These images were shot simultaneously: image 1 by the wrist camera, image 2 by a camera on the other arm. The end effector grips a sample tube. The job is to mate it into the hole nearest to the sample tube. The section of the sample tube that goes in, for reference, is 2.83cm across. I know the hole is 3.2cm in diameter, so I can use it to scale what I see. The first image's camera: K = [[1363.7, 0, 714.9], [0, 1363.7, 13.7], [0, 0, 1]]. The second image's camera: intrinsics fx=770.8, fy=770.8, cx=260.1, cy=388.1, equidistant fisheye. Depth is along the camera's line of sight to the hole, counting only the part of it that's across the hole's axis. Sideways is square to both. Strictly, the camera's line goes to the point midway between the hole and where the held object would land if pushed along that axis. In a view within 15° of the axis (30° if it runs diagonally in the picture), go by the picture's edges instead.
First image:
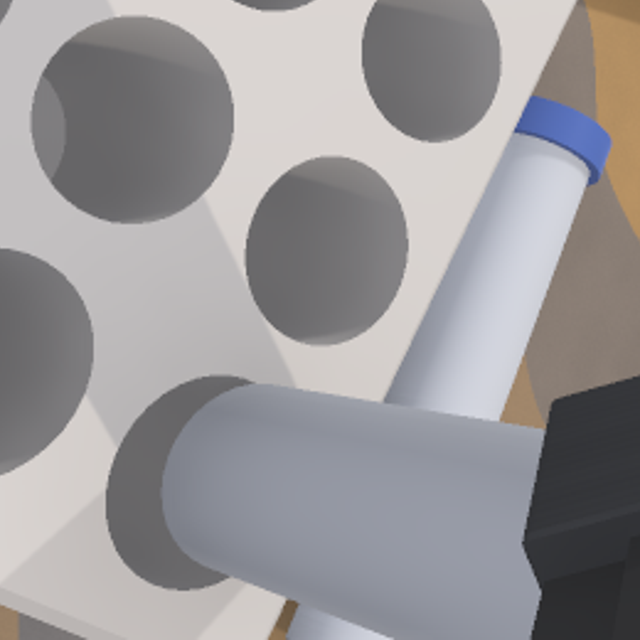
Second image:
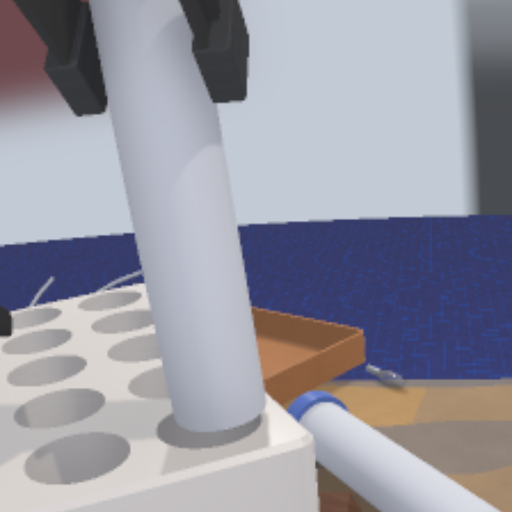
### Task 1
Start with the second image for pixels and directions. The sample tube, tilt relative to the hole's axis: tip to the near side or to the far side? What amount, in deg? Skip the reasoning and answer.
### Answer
2° to the far side
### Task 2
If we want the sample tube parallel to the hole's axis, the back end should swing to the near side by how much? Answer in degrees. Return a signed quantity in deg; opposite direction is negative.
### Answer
-2
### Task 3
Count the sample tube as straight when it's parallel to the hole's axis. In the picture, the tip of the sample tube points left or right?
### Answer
right
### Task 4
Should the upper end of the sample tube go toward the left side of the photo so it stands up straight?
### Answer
No
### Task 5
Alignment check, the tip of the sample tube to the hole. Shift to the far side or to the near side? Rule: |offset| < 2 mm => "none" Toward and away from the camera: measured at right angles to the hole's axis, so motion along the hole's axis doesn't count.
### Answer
Near side
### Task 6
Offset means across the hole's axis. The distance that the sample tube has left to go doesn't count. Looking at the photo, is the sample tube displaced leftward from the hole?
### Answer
No
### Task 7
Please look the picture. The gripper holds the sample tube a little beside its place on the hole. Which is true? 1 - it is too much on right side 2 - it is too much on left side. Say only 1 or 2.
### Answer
1
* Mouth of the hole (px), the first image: (207, 480)
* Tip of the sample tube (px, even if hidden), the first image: (247, 475)
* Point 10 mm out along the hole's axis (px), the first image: (241, 489)
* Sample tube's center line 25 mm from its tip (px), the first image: (327, 496)
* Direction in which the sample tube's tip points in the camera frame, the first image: [-0.71, 0.11, 0.70]
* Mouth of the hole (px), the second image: (208, 423)
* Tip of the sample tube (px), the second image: (220, 411)
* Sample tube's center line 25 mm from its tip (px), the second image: (206, 335)
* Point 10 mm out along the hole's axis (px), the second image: (204, 393)
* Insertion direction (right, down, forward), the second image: [0.10, 0.92, 0.39]
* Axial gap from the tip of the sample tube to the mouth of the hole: 1.4 mm
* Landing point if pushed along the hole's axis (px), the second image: (221, 415)
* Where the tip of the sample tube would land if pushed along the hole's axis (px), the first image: (242, 474)
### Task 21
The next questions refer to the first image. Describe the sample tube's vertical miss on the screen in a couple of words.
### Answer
Too far up
